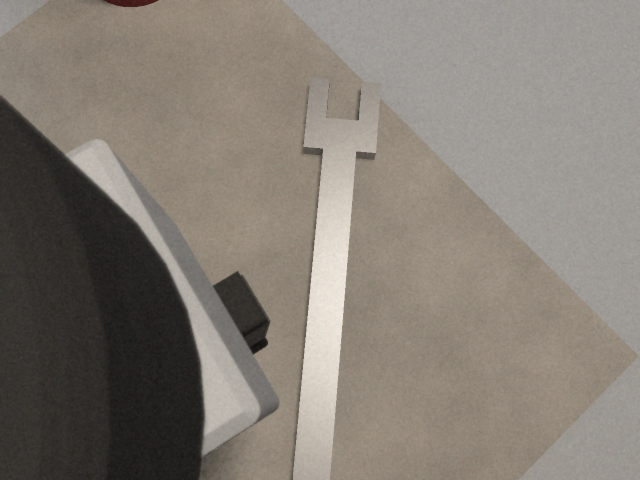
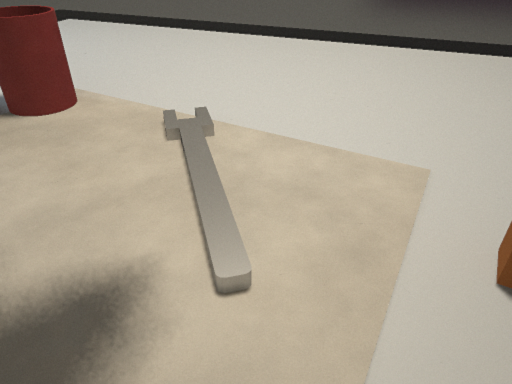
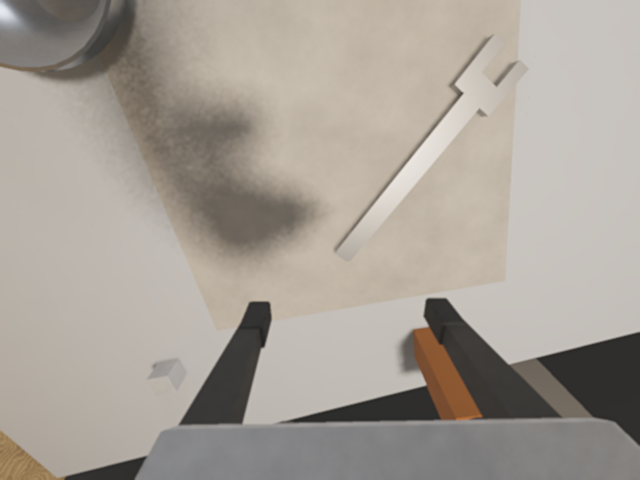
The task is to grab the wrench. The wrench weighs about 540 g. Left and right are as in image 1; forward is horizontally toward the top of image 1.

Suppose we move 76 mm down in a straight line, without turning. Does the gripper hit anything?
No.
